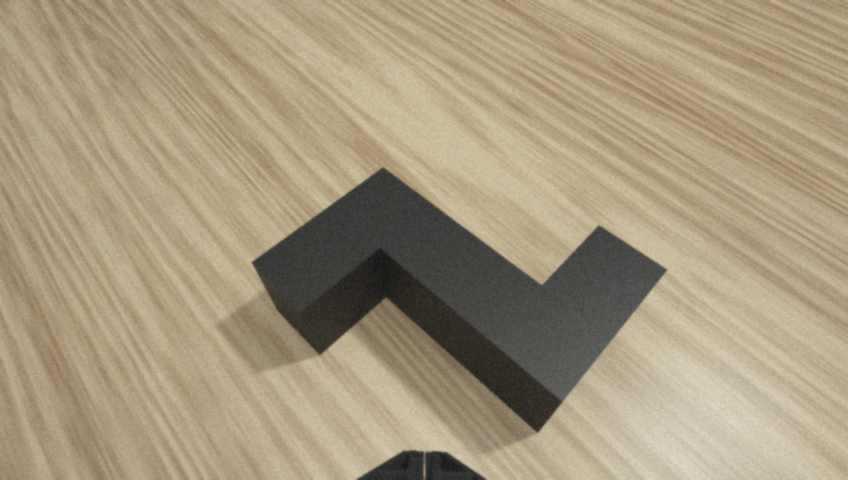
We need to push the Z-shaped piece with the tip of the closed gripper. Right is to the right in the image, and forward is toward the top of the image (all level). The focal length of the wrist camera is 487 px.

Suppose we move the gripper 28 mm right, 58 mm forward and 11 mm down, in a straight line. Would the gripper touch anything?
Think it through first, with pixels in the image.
Path of the gripper's tip: [424, 458] to [503, 285]
Height above the table: 11 mm to 0 mm
After 27 mm, a finger hits the Z-shaped piece at [480, 370].
Answer: Yes

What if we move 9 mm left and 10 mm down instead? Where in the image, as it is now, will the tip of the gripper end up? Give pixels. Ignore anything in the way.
[391, 465]

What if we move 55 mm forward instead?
[424, 278]

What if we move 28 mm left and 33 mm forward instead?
[330, 339]
